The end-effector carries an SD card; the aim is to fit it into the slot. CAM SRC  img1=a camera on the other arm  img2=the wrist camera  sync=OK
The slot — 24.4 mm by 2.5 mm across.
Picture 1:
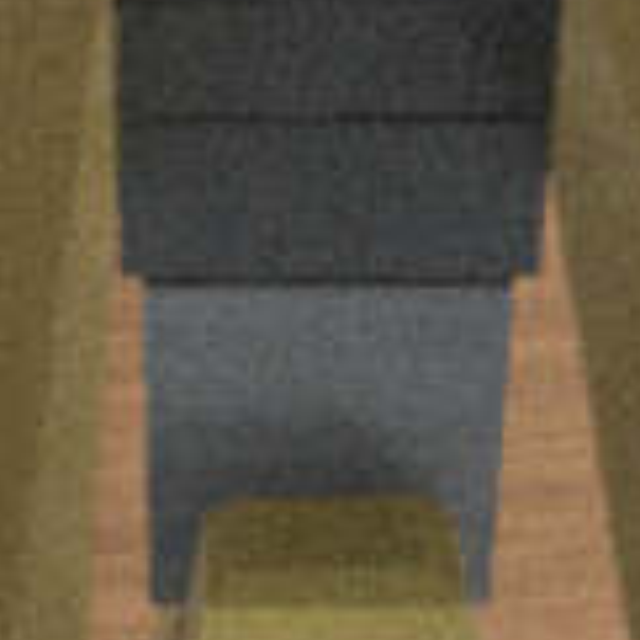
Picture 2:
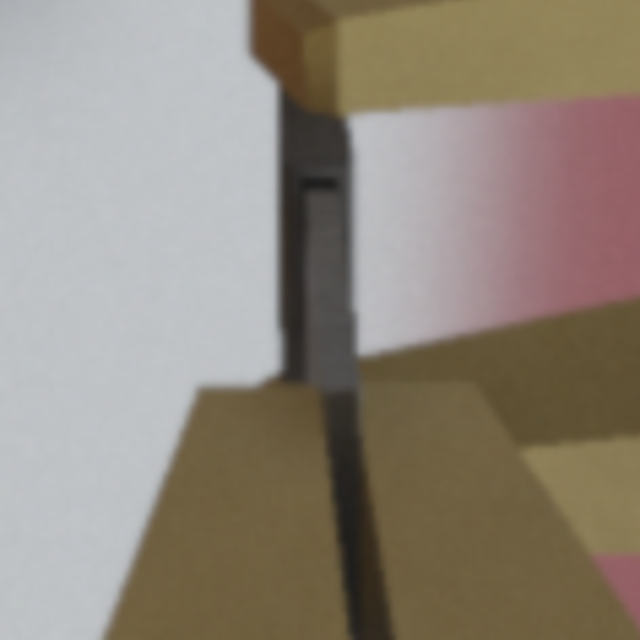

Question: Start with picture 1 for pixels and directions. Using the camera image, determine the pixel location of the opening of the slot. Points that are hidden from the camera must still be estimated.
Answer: (328, 251)
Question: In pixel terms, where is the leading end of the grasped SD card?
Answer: (328, 273)
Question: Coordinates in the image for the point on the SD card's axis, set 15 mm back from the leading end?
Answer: (323, 430)
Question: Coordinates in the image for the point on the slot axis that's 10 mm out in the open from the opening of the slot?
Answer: (325, 358)
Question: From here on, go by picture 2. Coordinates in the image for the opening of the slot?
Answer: (320, 345)
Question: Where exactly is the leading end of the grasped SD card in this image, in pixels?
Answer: (321, 357)
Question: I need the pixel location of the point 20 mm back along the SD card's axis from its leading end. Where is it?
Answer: (334, 490)
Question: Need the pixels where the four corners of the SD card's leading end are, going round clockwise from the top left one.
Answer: (305, 190), (336, 190), (338, 519), (307, 519)
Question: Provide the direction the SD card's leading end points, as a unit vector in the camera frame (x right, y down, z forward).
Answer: [-0.02, -0.22, 0.97]
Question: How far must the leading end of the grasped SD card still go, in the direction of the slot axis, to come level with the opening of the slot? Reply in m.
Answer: 0.0020 m
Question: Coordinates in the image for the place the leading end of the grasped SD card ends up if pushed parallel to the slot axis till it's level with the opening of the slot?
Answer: (320, 345)
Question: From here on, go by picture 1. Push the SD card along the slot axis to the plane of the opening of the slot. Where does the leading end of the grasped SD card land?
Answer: (328, 251)
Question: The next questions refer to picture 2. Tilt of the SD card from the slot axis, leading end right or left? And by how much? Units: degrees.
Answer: 0.0°
